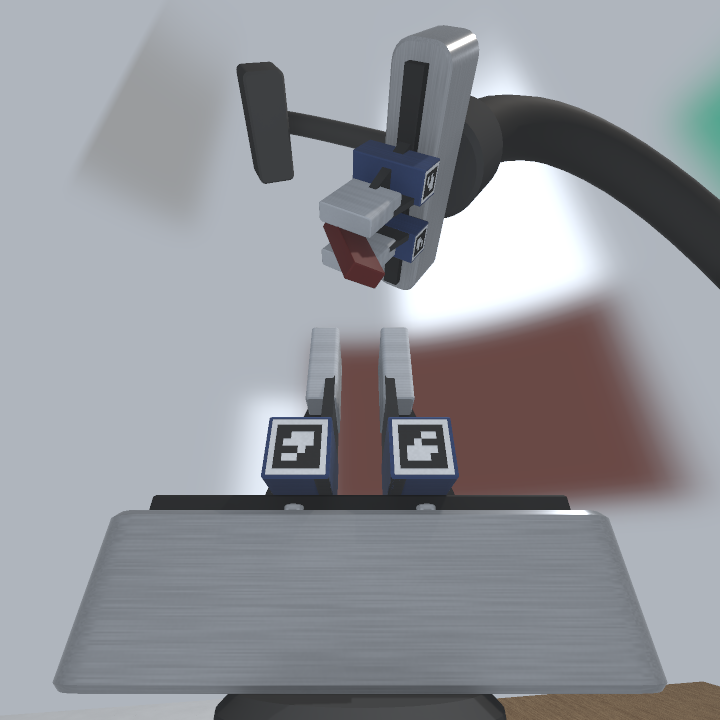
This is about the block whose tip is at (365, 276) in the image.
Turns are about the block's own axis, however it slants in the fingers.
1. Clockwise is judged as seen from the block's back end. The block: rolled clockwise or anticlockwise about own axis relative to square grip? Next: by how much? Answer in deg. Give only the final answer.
31° anticlockwise
